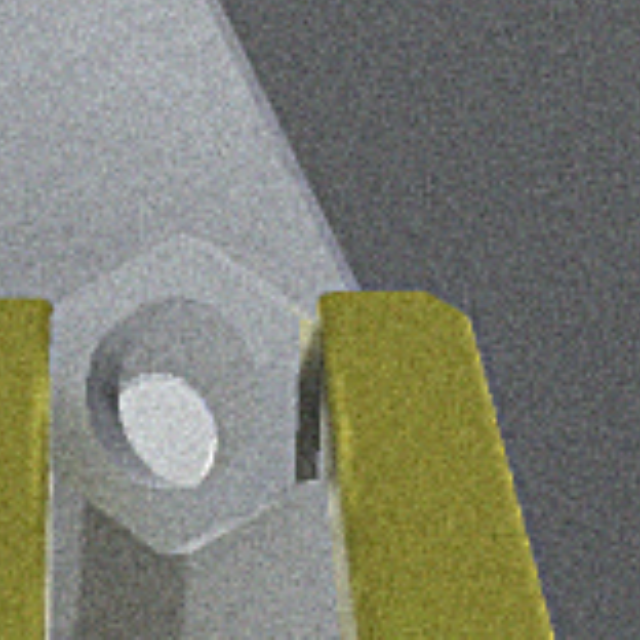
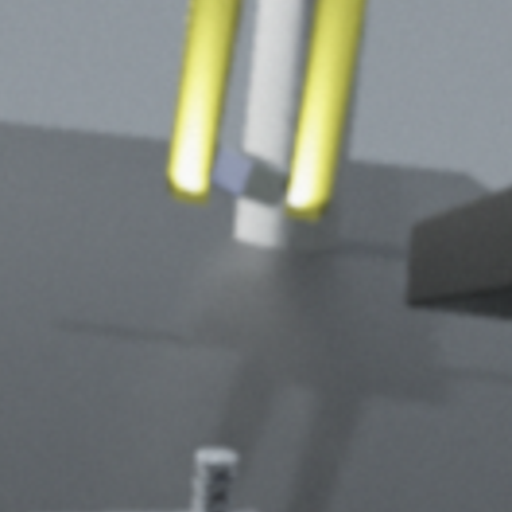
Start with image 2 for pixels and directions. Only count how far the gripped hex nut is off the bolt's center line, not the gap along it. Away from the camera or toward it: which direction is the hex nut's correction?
Away from the camera.
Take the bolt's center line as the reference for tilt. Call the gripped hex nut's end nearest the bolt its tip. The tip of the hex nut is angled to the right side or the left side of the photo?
It is angled to the left side.
